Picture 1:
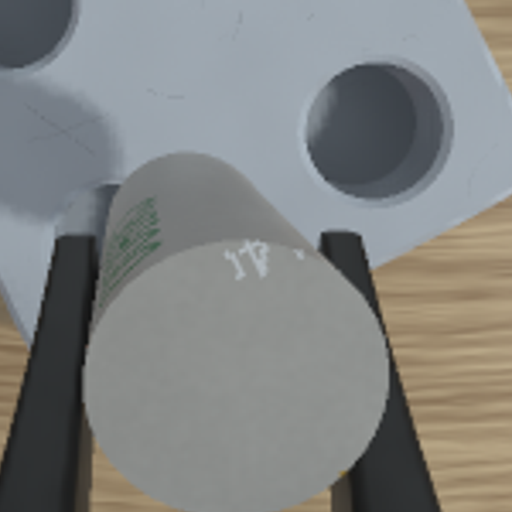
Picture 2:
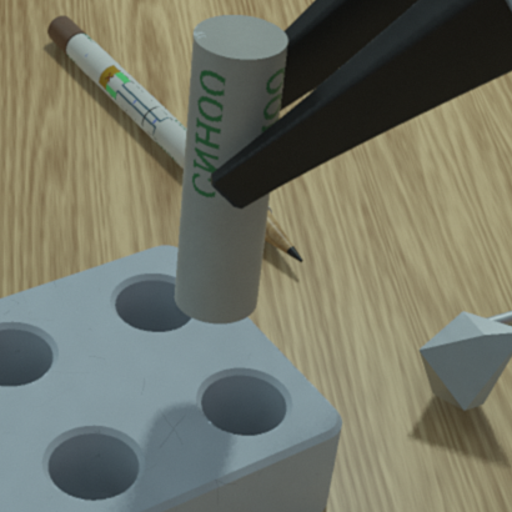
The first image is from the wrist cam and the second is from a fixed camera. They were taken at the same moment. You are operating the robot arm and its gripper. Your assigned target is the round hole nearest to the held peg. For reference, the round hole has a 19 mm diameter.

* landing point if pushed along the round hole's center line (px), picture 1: [186, 203]
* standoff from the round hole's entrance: 23 mm
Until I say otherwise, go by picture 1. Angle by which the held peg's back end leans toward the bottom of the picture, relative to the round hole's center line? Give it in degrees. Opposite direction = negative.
0
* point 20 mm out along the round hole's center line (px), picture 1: [110, 281]
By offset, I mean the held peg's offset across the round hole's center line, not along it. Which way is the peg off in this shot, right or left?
It's off to the right.
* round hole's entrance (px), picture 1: [120, 252]
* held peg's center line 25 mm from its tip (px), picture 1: [199, 269]
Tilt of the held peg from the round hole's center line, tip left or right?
left
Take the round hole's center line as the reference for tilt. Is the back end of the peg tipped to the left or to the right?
right
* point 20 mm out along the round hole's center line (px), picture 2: [253, 333]
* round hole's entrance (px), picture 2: [244, 401]
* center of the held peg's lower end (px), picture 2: [216, 298]
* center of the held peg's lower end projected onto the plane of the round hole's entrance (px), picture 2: [208, 374]
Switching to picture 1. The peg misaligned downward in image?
No
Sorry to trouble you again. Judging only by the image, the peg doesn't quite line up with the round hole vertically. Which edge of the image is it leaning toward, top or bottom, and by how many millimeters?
Top, 7 mm
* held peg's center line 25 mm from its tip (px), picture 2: [225, 200]
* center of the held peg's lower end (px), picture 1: [186, 228]
